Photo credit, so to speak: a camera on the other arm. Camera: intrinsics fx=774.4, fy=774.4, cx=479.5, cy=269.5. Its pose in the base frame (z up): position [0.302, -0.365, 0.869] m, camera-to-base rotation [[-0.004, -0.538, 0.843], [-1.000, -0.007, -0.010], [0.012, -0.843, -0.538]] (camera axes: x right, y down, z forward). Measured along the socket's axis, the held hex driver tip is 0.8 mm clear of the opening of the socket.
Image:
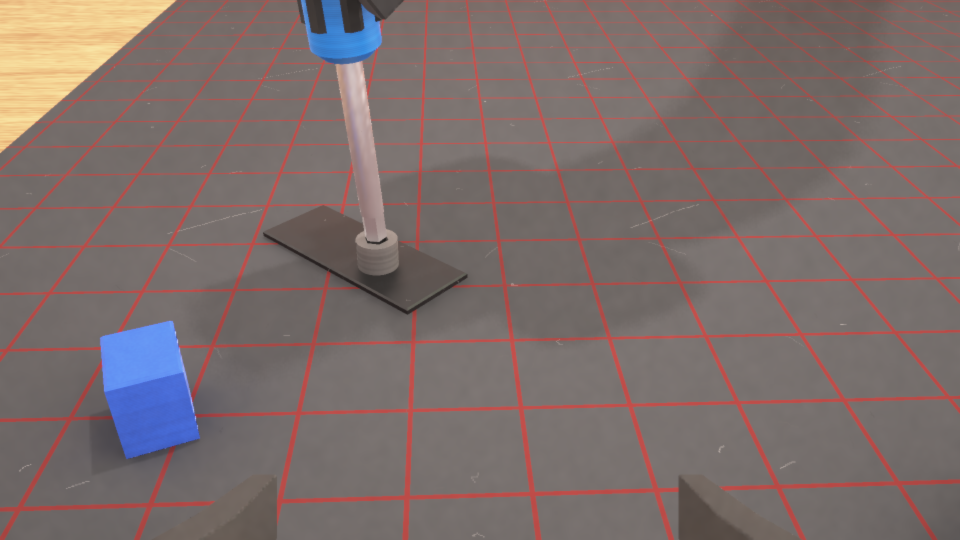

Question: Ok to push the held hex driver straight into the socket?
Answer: No. Tilt the held hex driver's tail end 4.0 degrees right and 5.1 degrees away from the camera, pivoting on its tip. Then guide it straight in.
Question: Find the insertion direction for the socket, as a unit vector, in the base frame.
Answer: [0.00, 0.00, -1.00]
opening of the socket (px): (376, 238)
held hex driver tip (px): (376, 236)
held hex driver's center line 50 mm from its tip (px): (354, 100)
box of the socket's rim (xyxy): [365, 232, 388, 244]
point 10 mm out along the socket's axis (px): (374, 212)
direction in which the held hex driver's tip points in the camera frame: [0.04, 0.79, 0.62]
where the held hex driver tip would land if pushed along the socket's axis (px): (376, 238)
